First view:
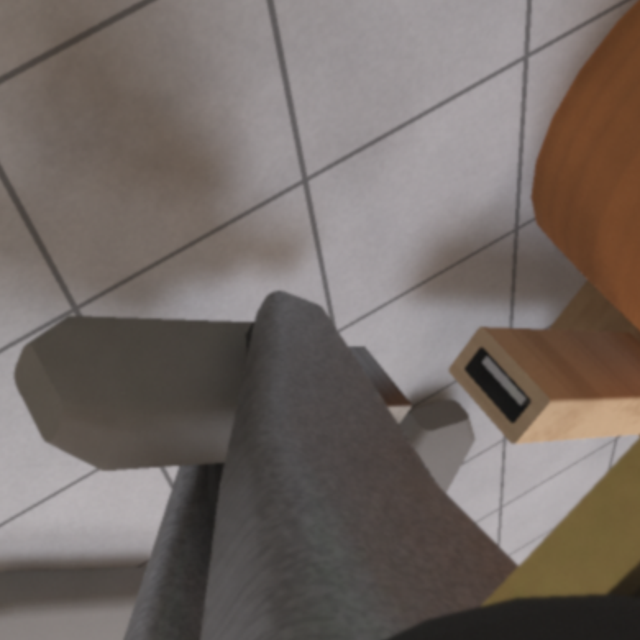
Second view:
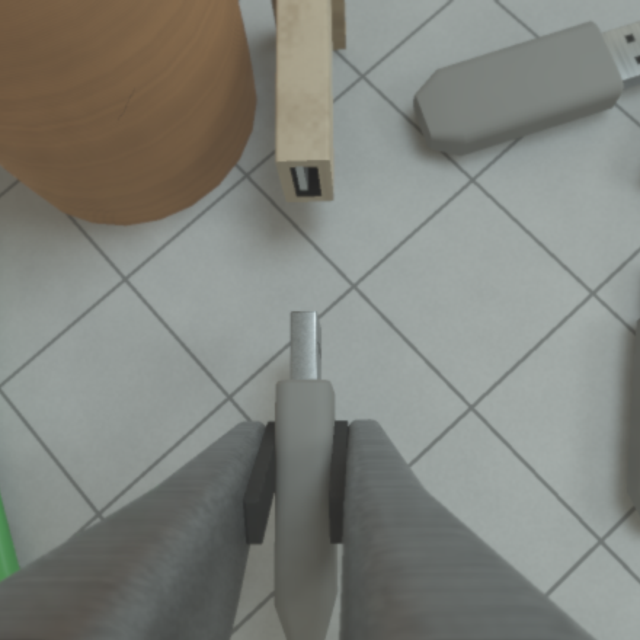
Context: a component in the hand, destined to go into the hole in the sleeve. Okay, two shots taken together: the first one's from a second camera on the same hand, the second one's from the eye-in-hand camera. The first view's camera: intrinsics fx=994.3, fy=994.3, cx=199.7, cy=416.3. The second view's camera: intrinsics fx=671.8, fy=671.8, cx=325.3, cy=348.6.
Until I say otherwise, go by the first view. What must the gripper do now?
It's lined up and straight, so push it straight in.
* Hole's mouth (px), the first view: [496, 384]
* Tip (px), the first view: [380, 386]
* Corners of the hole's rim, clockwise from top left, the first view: [481, 345], [532, 401], [512, 425], [463, 369]
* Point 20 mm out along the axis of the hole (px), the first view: [409, 386]
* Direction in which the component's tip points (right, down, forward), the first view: [0.80, -0.03, 0.60]
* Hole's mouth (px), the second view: [306, 182]
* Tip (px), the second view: [306, 319]
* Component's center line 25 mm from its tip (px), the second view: [307, 463]
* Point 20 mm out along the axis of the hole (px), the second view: [307, 286]
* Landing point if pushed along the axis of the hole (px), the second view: [305, 182]
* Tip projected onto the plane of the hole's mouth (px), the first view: [497, 384]
